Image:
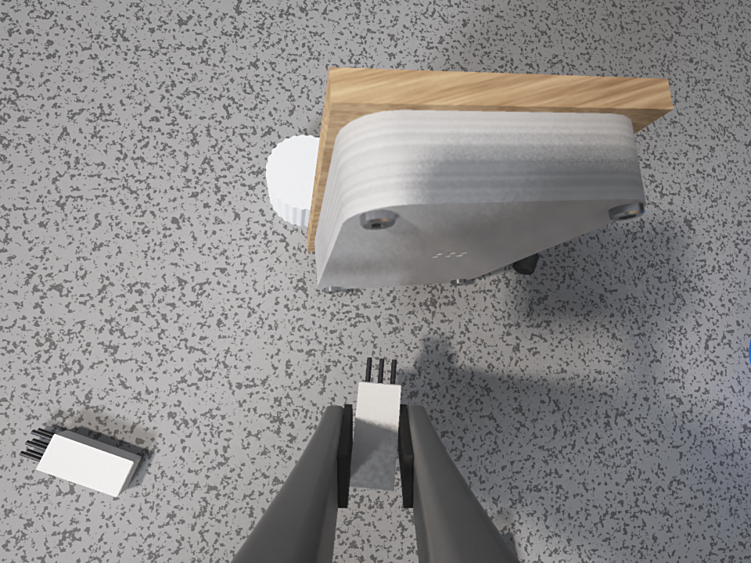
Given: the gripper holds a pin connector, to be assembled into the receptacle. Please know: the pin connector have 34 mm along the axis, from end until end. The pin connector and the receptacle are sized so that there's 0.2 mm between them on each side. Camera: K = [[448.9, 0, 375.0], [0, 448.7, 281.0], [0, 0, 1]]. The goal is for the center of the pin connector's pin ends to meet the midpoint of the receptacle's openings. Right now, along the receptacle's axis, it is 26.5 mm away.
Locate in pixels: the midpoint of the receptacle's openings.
[449, 254]
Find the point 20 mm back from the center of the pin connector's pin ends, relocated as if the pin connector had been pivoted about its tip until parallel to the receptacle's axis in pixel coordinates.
[388, 432]
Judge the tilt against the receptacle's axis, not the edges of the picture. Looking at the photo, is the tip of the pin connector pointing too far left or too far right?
It's pointing too far right.
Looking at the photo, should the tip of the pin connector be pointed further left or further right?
It should be pointed further left.
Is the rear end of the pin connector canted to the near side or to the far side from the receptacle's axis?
near side
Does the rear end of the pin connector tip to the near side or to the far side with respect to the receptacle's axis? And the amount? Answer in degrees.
14° to the near side
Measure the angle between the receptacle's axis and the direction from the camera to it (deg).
79
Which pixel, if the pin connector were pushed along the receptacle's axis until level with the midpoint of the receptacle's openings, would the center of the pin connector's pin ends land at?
[374, 269]
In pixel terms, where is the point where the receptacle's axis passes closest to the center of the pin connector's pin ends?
[460, 354]
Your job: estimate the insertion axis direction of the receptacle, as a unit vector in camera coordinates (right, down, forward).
[-0.09, -0.99, 0.14]
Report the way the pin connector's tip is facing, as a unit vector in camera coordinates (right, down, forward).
[0.09, -0.93, 0.36]
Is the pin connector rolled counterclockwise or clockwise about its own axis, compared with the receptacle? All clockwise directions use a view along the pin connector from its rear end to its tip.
counterclockwise
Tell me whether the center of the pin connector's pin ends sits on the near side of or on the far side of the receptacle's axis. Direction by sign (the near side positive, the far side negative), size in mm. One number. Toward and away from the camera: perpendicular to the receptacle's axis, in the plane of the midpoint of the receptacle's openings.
-10.8
